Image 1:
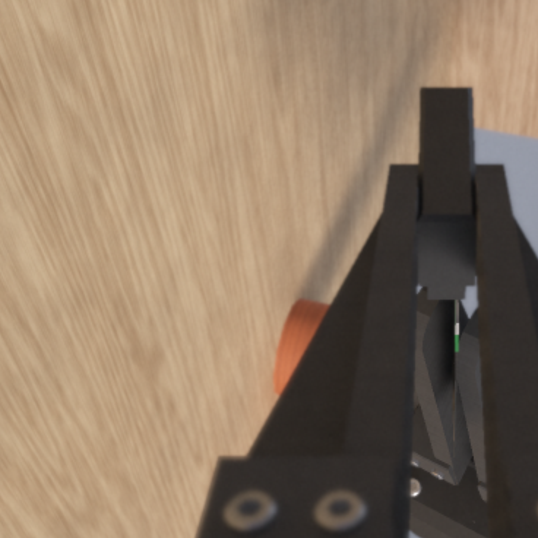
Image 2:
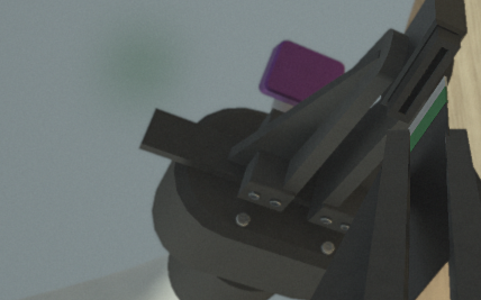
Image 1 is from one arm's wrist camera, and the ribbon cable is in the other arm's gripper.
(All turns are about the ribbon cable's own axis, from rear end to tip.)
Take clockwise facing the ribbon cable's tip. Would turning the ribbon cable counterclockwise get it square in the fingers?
no
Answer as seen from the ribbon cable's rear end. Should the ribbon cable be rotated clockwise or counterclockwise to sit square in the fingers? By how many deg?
28.5 degrees counterclockwise
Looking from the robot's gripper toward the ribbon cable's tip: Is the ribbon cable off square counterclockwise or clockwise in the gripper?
clockwise
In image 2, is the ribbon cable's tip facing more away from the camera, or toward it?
away
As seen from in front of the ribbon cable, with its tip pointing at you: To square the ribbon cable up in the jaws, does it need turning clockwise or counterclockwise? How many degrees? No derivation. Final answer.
28.5 degrees clockwise
